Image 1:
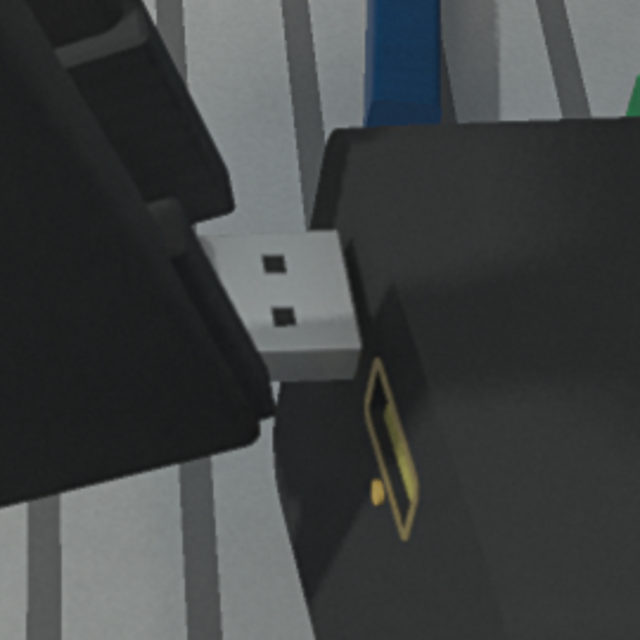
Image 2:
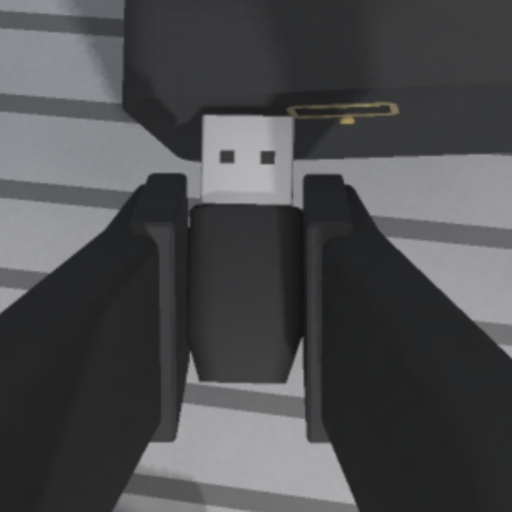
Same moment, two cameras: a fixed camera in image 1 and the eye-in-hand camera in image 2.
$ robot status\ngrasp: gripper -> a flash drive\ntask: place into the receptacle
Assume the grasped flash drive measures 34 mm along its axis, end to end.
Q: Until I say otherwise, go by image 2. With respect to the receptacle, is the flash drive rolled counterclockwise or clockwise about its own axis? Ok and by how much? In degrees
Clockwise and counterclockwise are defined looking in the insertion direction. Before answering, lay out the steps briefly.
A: Across its tip, its midline runs from (203, 116) to (293, 118)
Matched to the receptacle, that would run from (204, 118) to (293, 117)
So it's rolled about 9° clockwise
So: 9 degrees clockwise
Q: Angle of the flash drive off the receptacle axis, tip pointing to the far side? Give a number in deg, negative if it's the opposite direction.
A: -2
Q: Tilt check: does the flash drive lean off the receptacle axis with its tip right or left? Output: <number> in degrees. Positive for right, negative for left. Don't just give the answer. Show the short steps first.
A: Tip at (248, 117)
30 mm back along its center line: (243, 347)
If it were straight, that would be at (249, 347)
The difference has a component of 5.8 px left
At about 7.83 px/mm, that's 5.8 / 7.83 = 0.7 mm
Its rear end leans asin(0.7 / 30) = 1° that way, so its tip points right
So: +1
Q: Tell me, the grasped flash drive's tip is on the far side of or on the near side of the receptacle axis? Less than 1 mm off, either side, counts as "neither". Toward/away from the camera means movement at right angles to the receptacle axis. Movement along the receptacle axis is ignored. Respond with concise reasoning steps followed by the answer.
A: Image 2: tip at (248, 117), receptacle at (343, 110)
Image 1: tip at (347, 303), receptacle at (391, 447)
Let g be the gap along the axis, d the offset away from image 2's camera, and s the offset to the right in image 2
s ≈ -12.6 mm
In image 2 it looks 0.7 mm out along the axis: 0.97 g + 0.23 d + 0.01 s = 0.7
In image 1 it looks -11.7 mm across the axis (down is positive): 0.55 d + 0.84 s = -11.7
Solving: g = 1.3 mm, d = -2.0 mm
So: Near side
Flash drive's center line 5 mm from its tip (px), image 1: (284, 306)
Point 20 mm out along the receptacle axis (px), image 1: (134, 455)
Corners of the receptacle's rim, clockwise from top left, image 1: (378, 366), (415, 487), (404, 531), (368, 410)
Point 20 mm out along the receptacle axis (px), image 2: (345, 259)
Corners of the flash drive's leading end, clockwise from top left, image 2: (202, 113), (294, 115), (293, 121), (204, 119)
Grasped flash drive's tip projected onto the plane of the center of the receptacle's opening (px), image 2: (248, 107)
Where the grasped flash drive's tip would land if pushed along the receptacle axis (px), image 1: (364, 303)
